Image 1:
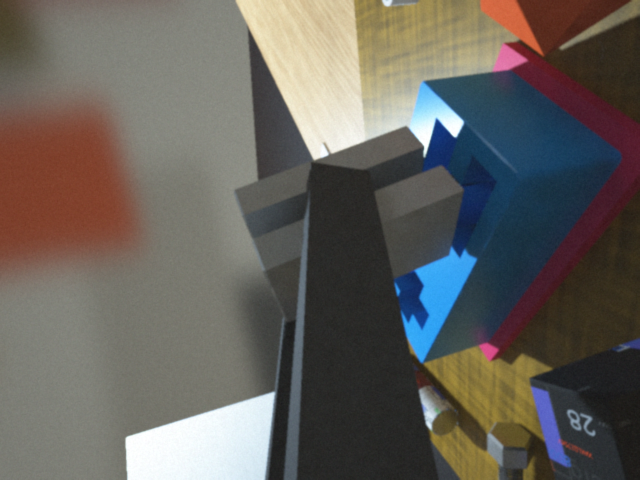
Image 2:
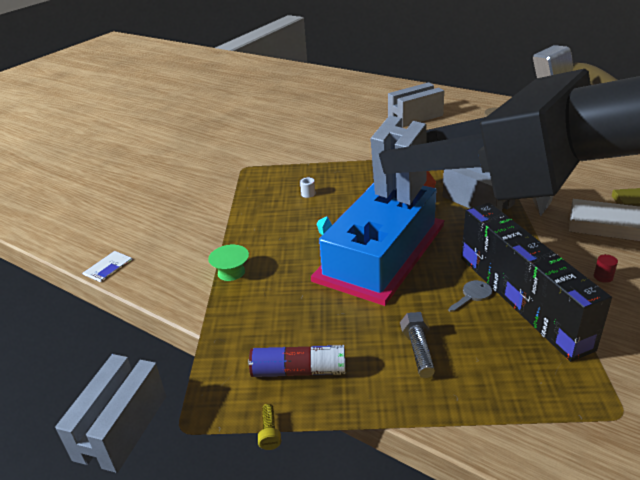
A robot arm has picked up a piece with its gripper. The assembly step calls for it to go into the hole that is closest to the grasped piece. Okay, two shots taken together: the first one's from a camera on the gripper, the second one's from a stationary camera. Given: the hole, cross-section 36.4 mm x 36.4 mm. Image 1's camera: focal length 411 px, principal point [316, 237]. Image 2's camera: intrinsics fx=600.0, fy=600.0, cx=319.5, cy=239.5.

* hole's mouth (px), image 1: [448, 188]
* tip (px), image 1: [430, 191]
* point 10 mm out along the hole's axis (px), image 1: [424, 193]
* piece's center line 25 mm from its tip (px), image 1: [367, 216]
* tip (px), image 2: [400, 188]
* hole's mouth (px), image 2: [400, 195]
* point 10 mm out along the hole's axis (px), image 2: [400, 186]
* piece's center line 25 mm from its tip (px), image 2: [400, 167]
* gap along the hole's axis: 0.77 cm
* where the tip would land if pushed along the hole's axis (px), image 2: [400, 195]
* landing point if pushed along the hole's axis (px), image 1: [448, 187]
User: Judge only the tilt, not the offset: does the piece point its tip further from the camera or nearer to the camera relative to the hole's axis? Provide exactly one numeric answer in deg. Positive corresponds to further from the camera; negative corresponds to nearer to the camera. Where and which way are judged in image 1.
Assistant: -6.6
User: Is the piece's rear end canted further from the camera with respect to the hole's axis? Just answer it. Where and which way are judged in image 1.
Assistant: yes
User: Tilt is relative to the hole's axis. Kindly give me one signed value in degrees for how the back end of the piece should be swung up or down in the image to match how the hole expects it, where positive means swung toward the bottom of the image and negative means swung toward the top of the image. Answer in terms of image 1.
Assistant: -9.6°
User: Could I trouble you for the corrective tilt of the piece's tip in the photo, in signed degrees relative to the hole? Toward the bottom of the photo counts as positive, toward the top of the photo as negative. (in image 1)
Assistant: +9.6°
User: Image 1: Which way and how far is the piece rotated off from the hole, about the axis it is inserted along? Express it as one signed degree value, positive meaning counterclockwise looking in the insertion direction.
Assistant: -1.7°
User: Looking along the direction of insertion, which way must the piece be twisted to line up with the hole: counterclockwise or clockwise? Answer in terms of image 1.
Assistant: counterclockwise
